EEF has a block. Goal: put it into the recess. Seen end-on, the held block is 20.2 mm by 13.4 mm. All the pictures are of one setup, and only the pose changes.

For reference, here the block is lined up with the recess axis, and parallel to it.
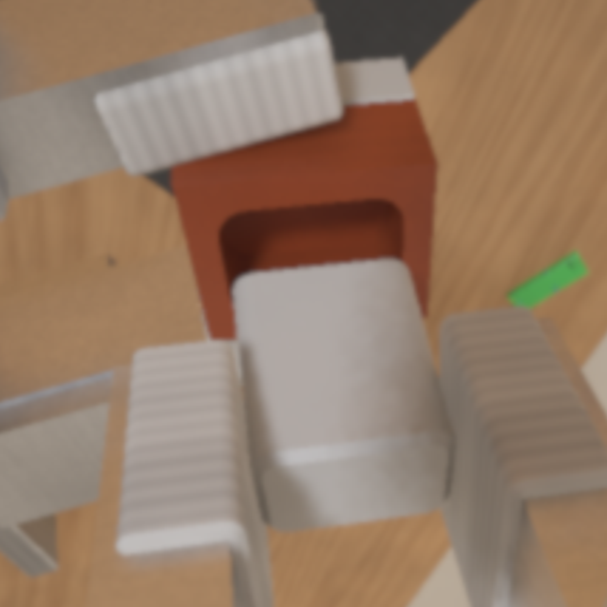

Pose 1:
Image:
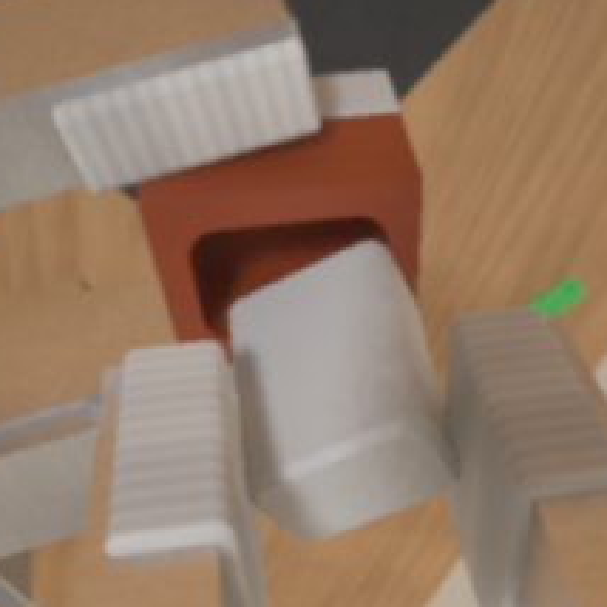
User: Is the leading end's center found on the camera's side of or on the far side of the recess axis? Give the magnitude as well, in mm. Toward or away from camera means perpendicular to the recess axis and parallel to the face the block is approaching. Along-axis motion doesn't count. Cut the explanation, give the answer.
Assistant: 3.0 mm to the far side

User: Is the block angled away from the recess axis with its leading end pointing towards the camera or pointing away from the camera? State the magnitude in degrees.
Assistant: 1.6° towards

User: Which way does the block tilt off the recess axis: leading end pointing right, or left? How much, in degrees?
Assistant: 0.4° right

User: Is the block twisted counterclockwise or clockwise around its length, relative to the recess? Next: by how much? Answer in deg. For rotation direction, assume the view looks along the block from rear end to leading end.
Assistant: 23.3° counterclockwise

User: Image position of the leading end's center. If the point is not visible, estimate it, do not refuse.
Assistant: (323,307)

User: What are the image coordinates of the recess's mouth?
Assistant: (293,282)

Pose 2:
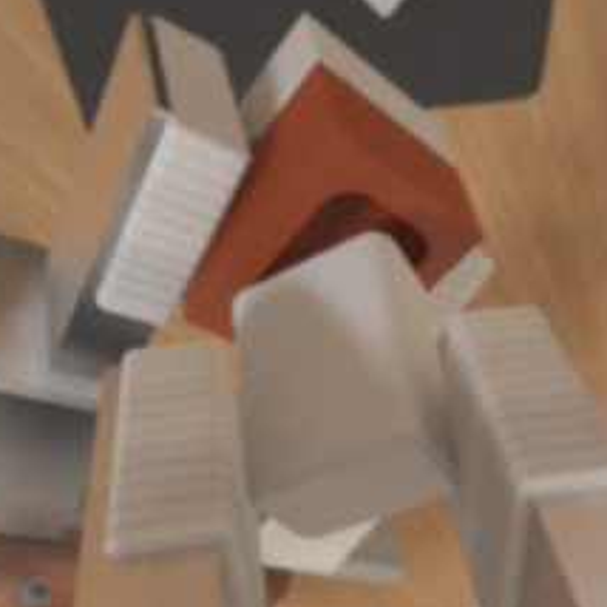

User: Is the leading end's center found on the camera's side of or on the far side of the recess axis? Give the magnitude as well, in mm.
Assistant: 1.7 mm to the camera's side

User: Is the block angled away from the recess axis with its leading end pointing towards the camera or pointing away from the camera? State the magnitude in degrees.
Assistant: 3.8° towards

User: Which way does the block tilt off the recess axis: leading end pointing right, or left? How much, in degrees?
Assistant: 4.7° right

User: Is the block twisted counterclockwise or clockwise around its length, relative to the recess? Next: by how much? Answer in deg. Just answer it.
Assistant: 20.5° clockwise

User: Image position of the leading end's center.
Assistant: (329,294)

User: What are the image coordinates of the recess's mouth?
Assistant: (333,280)

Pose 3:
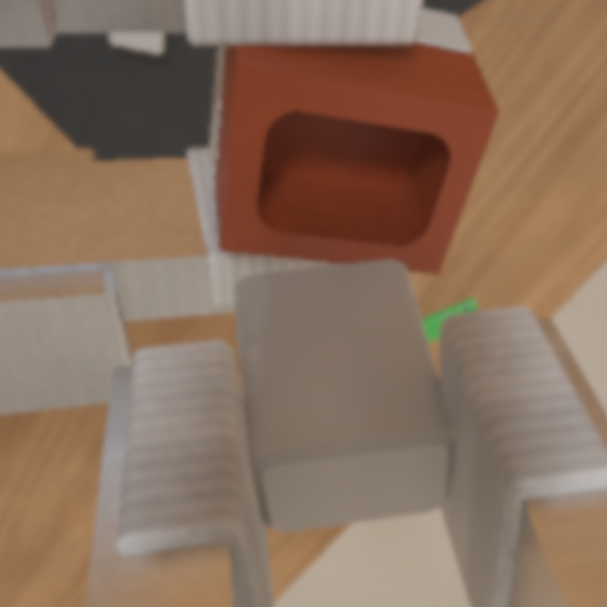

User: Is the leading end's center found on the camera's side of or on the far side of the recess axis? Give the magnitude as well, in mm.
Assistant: 6.1 mm to the far side

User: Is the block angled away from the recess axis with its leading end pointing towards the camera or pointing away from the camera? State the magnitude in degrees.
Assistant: 0.0°

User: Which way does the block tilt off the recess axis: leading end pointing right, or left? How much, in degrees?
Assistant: 0.0°

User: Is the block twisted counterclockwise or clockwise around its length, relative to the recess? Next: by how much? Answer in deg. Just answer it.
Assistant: 14.4° counterclockwise

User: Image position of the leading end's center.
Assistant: (323,307)

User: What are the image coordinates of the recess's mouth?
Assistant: (353,184)

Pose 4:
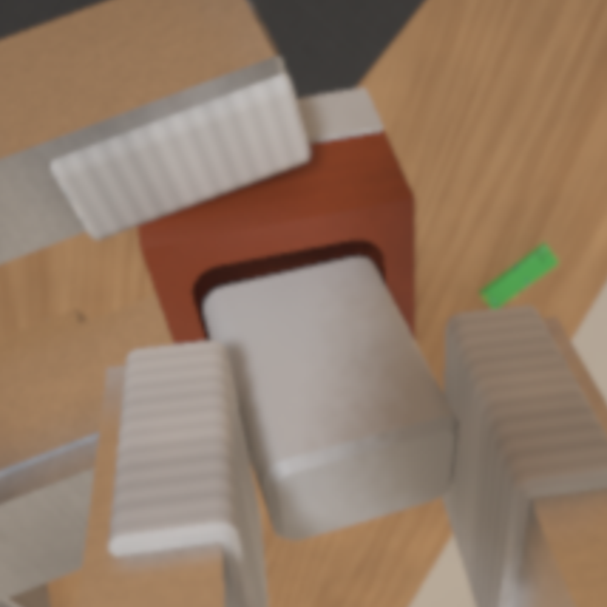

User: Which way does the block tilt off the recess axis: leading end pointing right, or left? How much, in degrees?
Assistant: 5.4° left

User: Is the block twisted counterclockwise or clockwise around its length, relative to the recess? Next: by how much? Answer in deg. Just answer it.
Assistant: 2.2° clockwise

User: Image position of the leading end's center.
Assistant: (292,313)

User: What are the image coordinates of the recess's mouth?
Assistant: (294,307)

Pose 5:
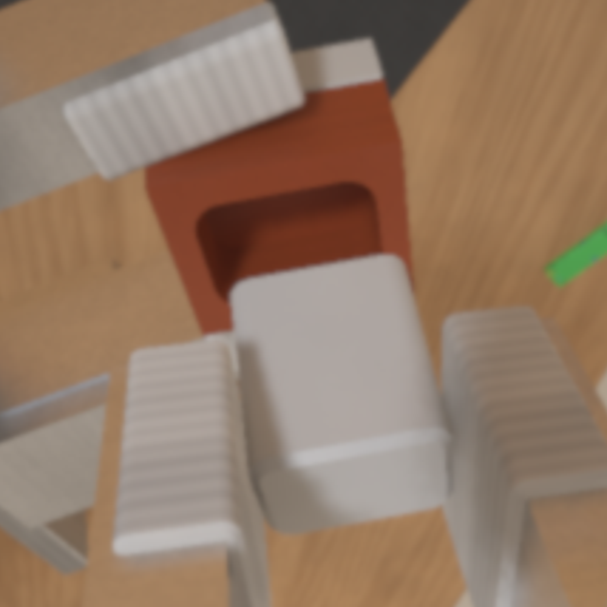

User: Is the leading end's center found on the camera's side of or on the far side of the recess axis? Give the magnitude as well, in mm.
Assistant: 0.1 mm to the camera's side

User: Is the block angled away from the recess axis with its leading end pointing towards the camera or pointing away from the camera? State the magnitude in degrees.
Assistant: 0.0°

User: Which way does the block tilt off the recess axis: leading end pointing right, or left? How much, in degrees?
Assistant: 0.0°

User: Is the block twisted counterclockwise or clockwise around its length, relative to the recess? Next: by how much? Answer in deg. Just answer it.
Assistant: 0.3° clockwise

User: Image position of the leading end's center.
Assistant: (323,307)

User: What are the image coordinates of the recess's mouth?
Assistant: (293,247)

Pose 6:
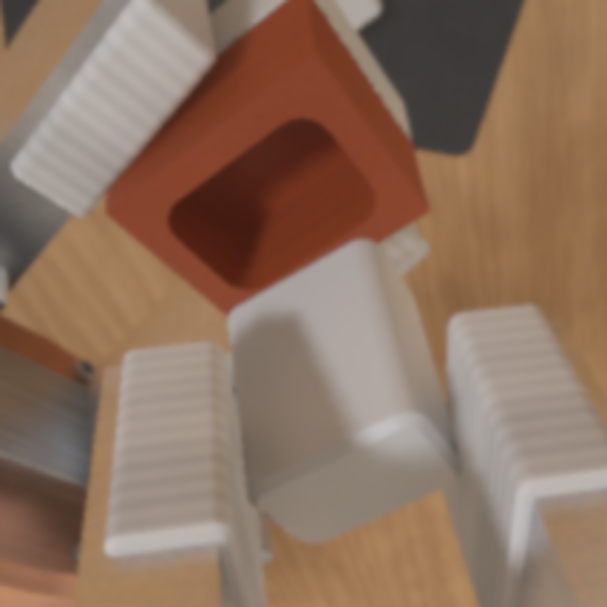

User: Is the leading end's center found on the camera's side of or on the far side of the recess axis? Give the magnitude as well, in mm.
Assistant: 6.7 mm to the far side

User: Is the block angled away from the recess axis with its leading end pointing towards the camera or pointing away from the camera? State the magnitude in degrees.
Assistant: 1.9° away

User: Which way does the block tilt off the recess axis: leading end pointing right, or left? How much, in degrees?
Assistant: 2.3° left

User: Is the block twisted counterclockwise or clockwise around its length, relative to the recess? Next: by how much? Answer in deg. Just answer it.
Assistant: 5.2° clockwise

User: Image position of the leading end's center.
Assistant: (322,308)

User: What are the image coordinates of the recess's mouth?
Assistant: (272,212)

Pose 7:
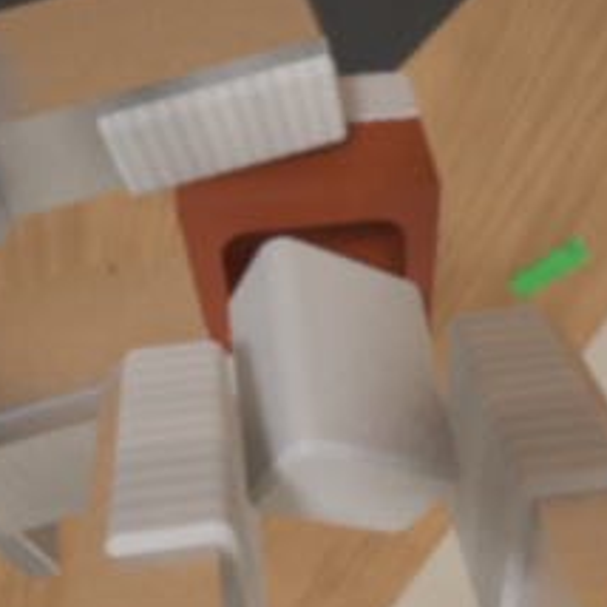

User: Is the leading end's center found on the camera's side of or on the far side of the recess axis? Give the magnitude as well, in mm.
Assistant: 3.1 mm to the camera's side

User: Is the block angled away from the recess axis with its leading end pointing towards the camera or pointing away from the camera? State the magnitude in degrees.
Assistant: 4.1° towards

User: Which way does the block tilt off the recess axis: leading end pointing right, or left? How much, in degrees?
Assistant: 0.7° right

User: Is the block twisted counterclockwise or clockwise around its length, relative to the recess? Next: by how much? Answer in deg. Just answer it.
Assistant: 31.4° clockwise

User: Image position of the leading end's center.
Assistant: (324,295)

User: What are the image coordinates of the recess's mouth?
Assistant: (317,278)
